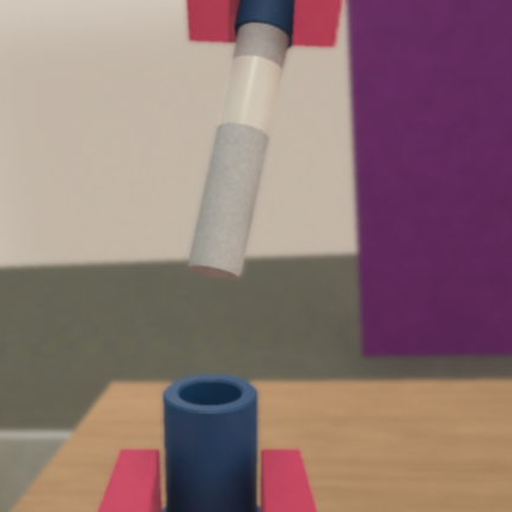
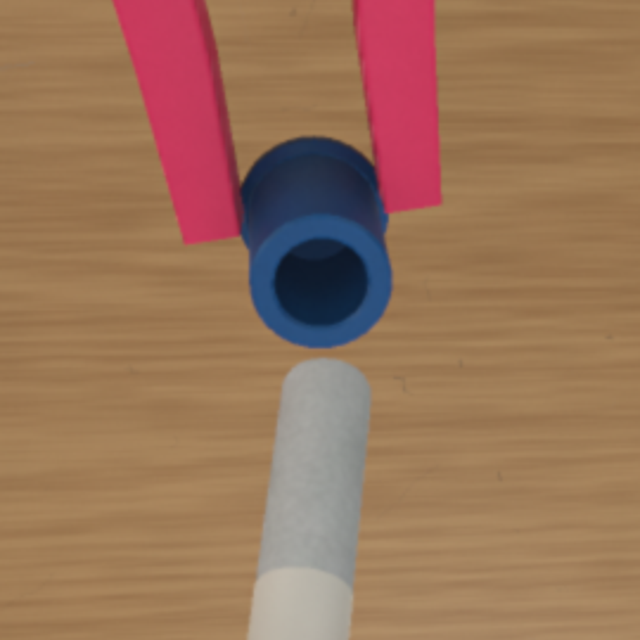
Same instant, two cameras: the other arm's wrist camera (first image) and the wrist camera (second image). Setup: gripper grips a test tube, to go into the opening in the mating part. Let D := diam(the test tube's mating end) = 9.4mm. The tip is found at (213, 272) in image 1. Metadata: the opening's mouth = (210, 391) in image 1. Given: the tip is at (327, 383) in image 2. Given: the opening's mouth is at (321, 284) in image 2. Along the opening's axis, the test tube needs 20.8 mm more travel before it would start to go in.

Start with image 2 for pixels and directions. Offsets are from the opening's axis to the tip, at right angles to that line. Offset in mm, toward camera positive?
-3.1 mm
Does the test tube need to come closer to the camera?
Yes.
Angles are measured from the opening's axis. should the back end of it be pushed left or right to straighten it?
right
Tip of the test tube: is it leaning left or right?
Right.
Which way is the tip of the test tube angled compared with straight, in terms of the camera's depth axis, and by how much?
Toward the camera, 27.4°
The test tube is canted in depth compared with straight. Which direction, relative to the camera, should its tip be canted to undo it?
Away from the camera
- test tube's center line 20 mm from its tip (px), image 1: (236, 163)
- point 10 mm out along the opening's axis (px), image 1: (209, 337)
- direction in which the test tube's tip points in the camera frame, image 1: [-0.20, 0.96, -0.18]
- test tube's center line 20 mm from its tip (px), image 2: (309, 544)
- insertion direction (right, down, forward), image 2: [-0.06, -0.42, 0.90]
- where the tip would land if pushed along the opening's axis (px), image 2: (319, 309)
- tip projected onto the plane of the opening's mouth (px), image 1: (214, 384)
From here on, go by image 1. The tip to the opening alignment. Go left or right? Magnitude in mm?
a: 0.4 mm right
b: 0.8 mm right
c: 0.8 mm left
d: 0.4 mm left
c
